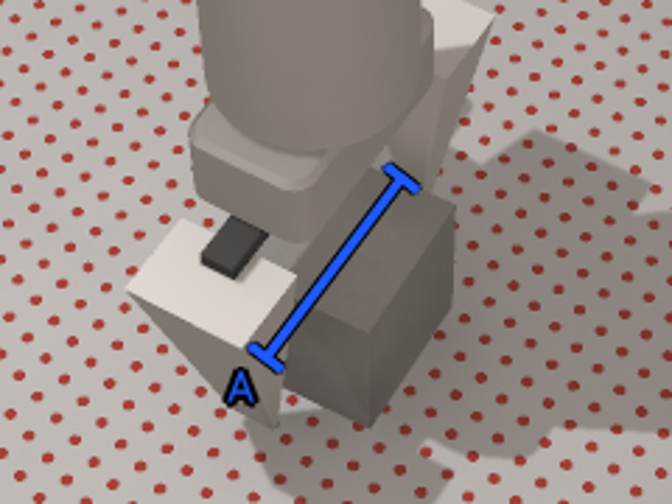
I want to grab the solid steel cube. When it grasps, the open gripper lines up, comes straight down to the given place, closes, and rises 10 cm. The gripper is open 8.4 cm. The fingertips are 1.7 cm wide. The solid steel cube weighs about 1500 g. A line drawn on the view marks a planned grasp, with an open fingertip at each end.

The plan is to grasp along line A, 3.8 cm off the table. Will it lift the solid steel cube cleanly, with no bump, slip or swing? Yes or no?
Yes
